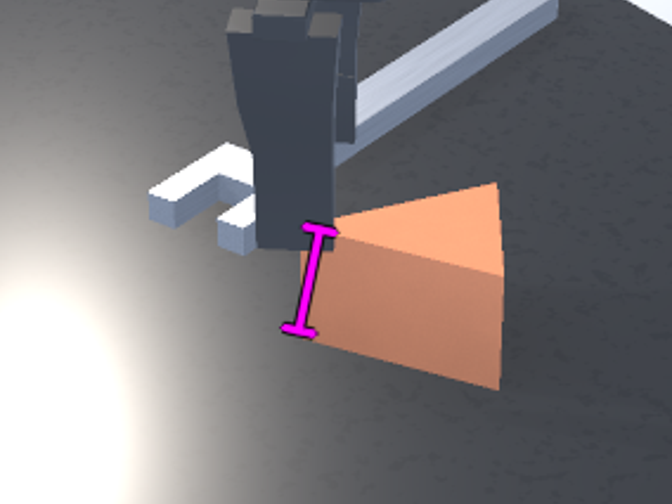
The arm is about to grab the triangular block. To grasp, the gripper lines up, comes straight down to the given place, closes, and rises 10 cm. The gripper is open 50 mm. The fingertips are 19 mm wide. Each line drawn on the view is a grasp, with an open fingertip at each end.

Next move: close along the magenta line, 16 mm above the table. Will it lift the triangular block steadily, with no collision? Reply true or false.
true
